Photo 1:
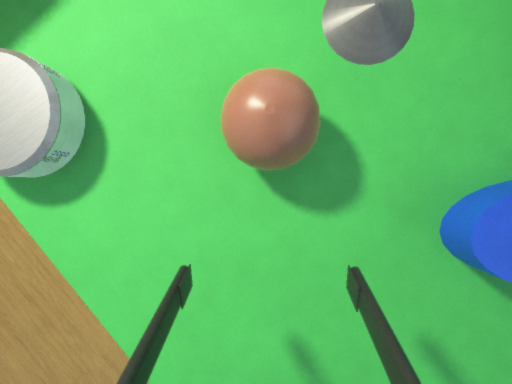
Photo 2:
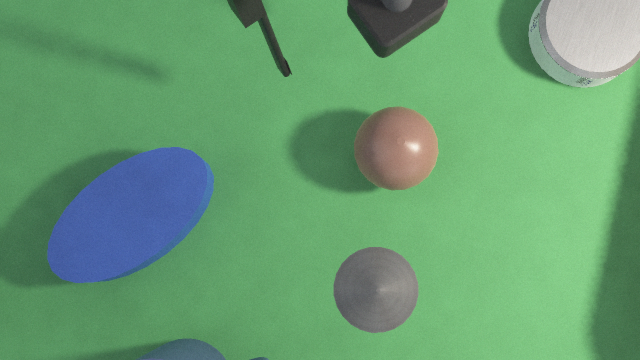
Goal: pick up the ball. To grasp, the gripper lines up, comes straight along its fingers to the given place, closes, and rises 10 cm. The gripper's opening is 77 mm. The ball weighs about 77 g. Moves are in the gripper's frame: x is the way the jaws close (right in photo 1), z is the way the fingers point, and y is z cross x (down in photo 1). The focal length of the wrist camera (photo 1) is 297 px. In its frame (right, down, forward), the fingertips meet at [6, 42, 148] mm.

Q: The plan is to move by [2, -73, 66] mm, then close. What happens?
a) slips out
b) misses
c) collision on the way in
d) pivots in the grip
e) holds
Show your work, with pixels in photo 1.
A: Open fingertips: [211, 118] and [332, 116]
Their height above the table: 31 mm
Way in: clear.
The fingers overlap it by 32 mm from their tips.
Width at the pads: 62 mm
Once gripped, the pads press on it head-on.
Weight: about 77 g
Center of mass: [270, 121]
The pads can hold that.
Answer: e

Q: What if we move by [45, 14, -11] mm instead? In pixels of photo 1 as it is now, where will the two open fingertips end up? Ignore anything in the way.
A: [281, 314] and [449, 316]

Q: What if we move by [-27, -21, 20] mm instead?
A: [148, 220] and [289, 220]

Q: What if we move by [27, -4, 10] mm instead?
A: [245, 257] and [395, 258]
